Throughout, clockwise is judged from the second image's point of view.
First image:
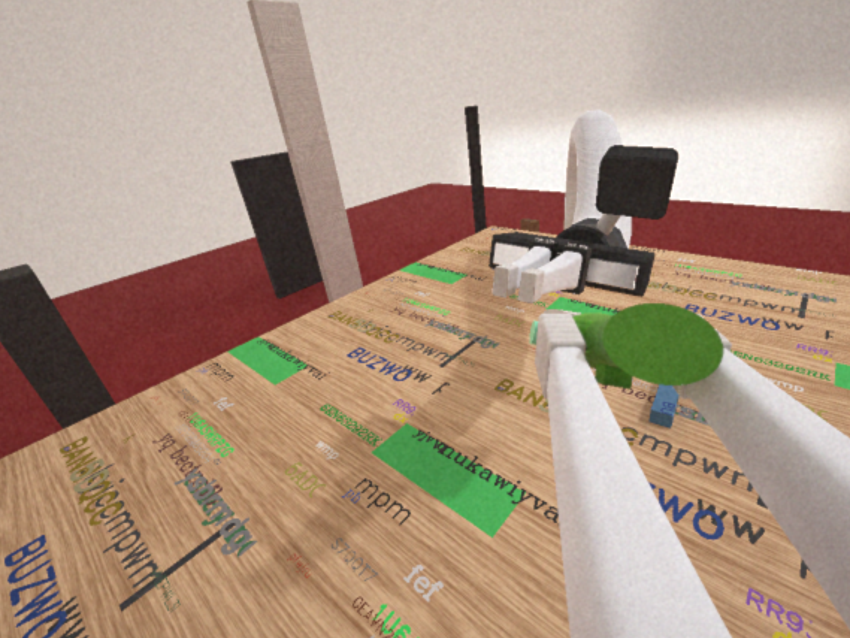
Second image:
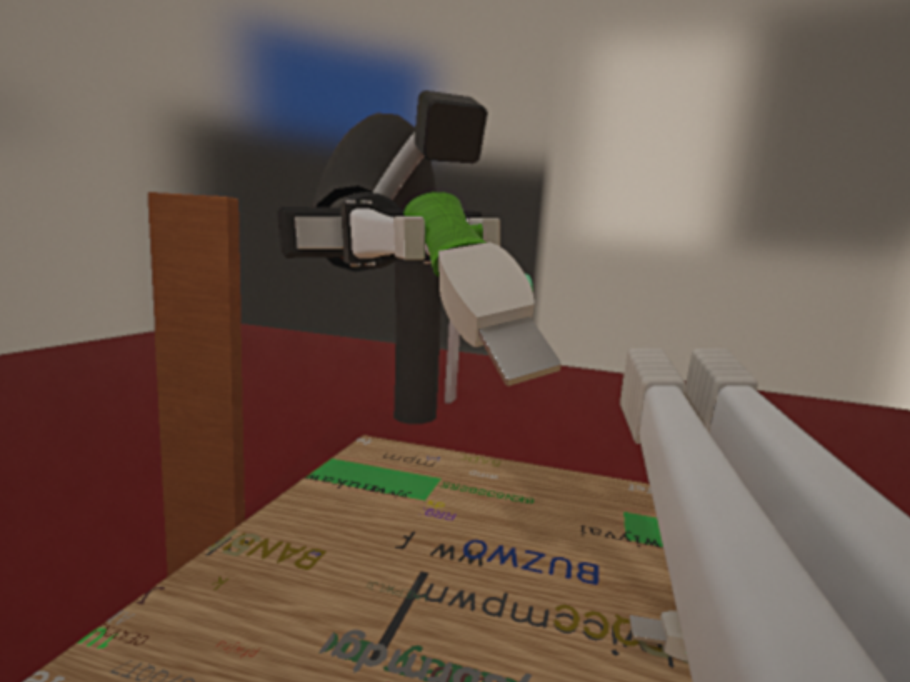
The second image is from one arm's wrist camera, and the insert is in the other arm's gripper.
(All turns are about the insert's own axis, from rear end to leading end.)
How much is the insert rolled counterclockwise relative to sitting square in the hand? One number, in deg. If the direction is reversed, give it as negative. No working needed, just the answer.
9
